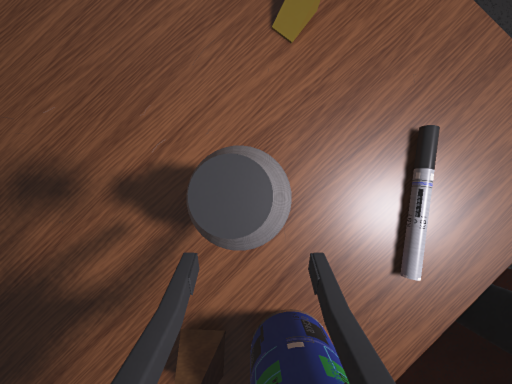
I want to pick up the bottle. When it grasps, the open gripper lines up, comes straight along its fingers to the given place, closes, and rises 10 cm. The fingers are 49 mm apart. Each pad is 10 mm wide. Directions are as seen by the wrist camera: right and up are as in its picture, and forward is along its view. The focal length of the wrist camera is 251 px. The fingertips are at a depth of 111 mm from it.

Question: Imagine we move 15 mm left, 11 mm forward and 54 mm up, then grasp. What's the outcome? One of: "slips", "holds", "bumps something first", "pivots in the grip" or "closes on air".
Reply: holds

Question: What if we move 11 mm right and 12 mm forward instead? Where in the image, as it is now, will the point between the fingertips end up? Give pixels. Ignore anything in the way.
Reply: (275, 254)

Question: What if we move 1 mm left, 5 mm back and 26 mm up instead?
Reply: (250, 203)

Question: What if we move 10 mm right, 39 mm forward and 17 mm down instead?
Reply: (270, 271)

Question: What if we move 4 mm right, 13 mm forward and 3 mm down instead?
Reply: (261, 260)

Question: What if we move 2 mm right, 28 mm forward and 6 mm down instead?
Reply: (258, 258)

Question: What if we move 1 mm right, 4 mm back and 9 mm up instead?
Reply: (255, 242)

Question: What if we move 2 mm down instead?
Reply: (253, 264)

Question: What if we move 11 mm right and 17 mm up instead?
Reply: (279, 221)
